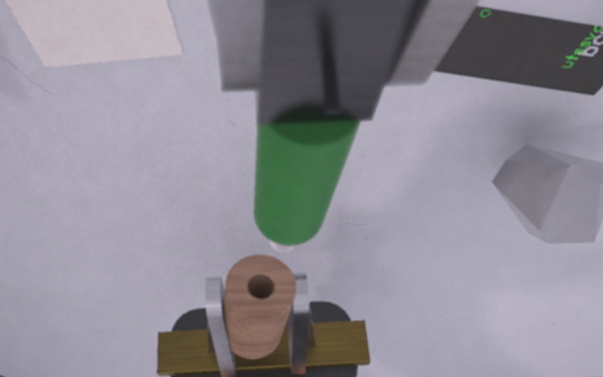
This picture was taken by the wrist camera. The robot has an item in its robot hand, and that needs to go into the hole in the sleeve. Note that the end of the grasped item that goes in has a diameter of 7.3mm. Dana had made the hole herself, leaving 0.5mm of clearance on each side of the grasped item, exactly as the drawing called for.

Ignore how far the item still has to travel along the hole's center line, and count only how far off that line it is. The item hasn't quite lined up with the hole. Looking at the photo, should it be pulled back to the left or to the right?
It should be pulled back to the left.
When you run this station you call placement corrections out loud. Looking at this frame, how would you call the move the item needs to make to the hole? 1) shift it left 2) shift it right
1
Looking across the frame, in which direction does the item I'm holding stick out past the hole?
To the right.
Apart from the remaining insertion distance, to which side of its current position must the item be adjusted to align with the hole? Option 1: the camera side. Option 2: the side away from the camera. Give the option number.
1
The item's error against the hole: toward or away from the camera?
Away
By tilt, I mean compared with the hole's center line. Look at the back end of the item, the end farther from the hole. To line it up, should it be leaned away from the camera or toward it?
Away
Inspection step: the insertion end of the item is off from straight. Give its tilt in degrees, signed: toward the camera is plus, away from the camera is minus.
-9°
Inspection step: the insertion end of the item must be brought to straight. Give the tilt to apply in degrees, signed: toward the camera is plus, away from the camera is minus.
9°
